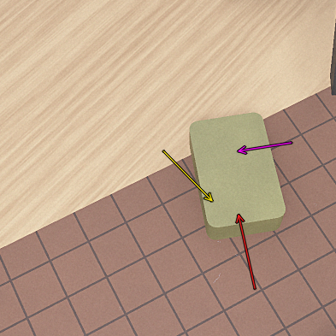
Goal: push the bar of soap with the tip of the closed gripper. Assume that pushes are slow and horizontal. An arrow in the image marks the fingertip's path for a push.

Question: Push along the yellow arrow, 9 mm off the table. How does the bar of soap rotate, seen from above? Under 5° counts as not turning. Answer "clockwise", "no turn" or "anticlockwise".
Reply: anticlockwise
